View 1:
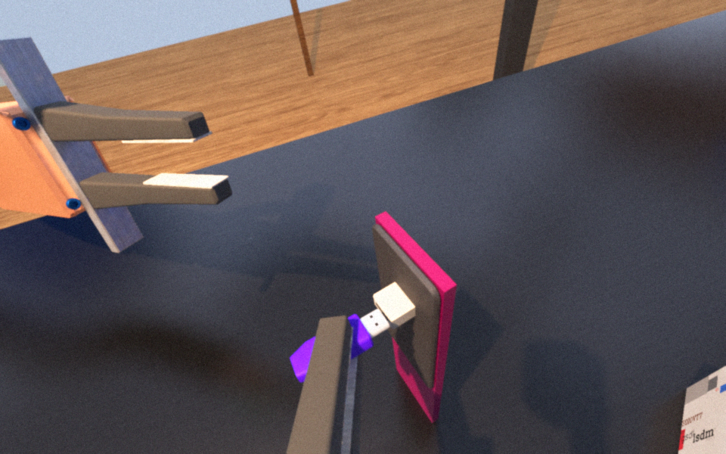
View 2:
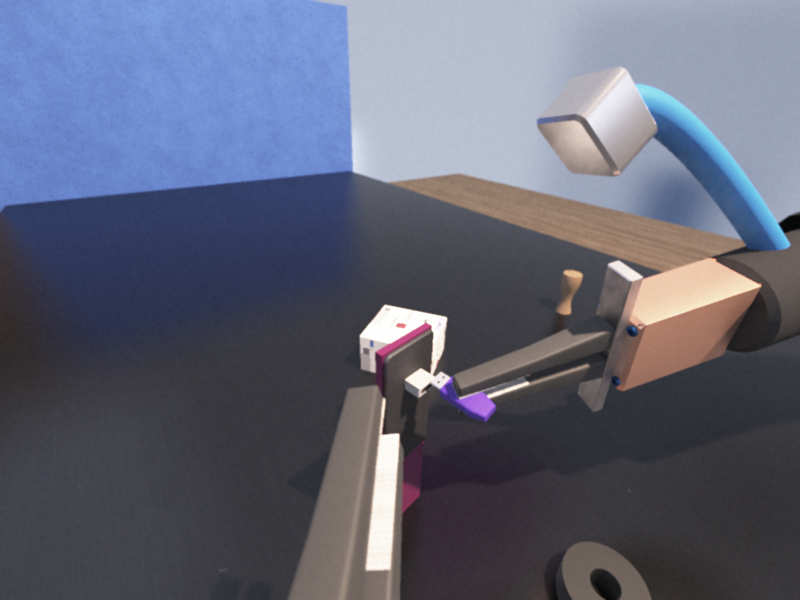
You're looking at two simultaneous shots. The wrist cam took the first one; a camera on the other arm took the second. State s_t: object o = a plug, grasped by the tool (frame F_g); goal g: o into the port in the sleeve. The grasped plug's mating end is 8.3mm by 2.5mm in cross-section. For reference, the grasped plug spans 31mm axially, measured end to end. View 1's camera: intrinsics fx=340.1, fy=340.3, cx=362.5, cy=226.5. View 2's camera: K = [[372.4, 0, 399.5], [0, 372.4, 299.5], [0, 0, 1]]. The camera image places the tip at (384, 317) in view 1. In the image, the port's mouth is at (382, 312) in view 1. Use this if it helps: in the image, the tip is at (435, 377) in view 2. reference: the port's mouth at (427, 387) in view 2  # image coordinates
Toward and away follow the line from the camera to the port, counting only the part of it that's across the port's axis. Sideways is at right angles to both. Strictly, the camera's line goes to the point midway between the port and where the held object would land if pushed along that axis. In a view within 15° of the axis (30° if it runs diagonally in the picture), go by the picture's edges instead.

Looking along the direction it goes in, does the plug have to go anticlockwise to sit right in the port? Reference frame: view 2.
No
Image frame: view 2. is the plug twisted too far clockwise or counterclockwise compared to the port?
counterclockwise
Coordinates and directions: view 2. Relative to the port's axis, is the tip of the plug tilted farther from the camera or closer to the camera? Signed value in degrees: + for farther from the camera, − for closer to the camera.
0
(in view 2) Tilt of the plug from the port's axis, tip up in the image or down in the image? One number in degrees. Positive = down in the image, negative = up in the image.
-2
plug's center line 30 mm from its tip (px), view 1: (297, 368)
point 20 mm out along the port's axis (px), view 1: (329, 344)
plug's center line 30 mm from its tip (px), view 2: (488, 412)
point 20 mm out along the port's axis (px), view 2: (461, 409)
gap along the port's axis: 1.6 mm
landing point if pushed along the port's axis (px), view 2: (433, 376)
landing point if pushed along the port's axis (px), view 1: (388, 315)
